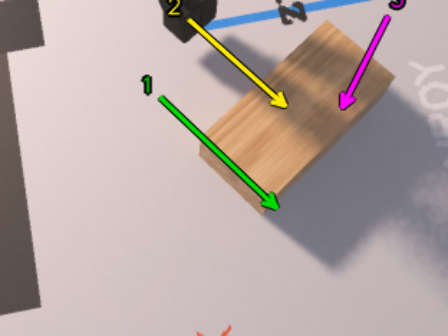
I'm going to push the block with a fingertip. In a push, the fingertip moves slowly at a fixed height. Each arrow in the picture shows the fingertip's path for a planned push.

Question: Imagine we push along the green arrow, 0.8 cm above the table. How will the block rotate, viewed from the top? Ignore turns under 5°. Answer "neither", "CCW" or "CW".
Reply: CCW
